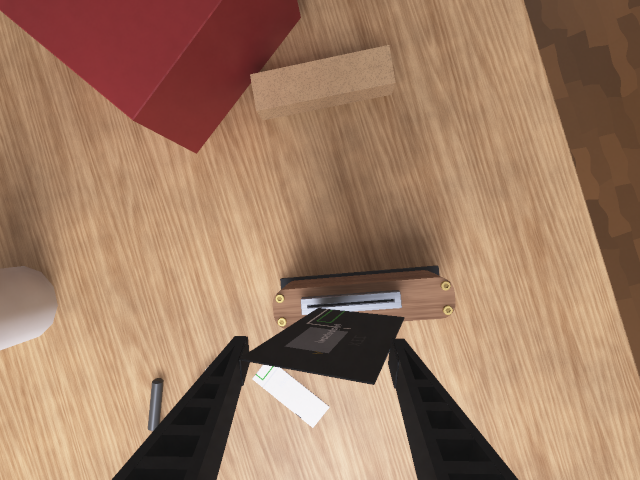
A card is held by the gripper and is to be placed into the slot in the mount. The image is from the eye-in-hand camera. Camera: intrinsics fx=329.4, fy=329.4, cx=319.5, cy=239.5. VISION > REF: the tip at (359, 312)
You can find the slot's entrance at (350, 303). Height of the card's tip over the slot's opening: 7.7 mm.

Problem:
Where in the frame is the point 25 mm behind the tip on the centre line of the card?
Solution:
(347, 324)

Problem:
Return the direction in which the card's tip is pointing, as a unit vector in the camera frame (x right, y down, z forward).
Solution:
[0.36, -0.04, 0.93]

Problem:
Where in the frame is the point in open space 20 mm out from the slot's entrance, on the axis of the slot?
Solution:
(350, 311)

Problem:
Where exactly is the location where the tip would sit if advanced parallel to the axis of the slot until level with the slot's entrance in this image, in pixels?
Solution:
(358, 309)

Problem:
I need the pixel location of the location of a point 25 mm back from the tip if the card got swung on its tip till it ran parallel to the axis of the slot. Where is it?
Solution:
(361, 324)

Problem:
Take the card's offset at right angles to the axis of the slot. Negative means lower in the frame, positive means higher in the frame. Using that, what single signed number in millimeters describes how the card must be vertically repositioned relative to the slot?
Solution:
+4 mm

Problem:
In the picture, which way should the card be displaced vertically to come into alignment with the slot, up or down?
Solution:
Up

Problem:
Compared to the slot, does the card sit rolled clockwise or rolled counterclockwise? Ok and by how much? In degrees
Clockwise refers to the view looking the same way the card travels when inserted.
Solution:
Clockwise, 6 degrees

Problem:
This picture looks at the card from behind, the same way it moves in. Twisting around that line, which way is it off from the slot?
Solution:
Clockwise.

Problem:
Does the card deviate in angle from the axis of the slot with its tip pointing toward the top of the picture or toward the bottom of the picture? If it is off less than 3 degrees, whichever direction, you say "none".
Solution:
none

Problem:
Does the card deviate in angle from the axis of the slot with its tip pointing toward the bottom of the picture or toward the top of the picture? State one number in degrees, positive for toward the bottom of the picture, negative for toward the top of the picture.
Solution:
-1

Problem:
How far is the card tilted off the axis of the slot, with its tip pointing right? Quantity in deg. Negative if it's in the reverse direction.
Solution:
16

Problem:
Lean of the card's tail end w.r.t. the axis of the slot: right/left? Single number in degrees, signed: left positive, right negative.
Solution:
16
